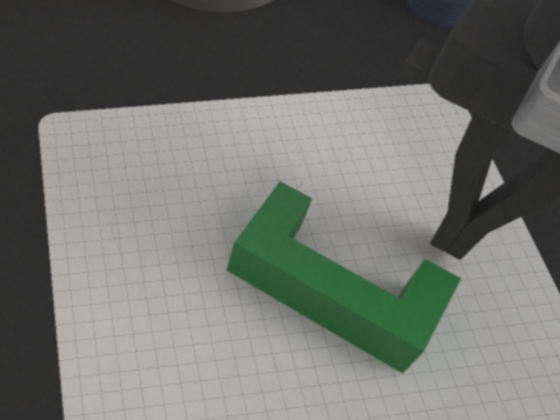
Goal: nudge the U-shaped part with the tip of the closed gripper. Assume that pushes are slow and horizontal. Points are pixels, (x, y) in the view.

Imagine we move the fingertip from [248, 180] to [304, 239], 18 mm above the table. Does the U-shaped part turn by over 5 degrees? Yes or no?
No
